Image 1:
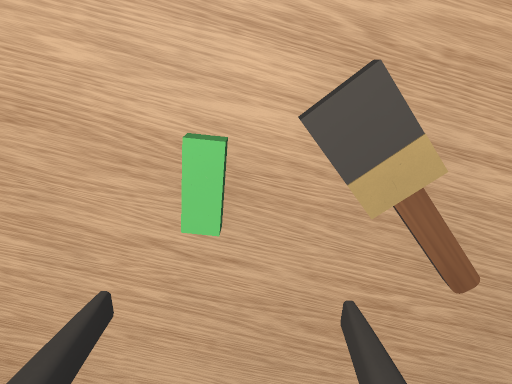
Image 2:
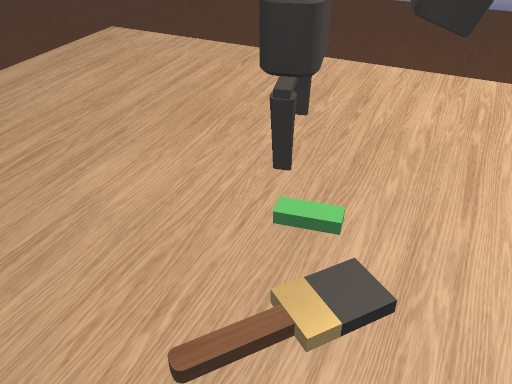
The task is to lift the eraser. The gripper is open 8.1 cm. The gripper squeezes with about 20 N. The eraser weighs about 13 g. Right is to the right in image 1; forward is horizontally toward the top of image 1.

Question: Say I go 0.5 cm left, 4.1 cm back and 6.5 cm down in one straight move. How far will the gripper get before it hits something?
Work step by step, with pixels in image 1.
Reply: Path of the gripper's tip: [226, 307] to [233, 286]
Height above the table: 9.0 cm to 2.5 cm
Nothing is in the way.
Answer: All the way
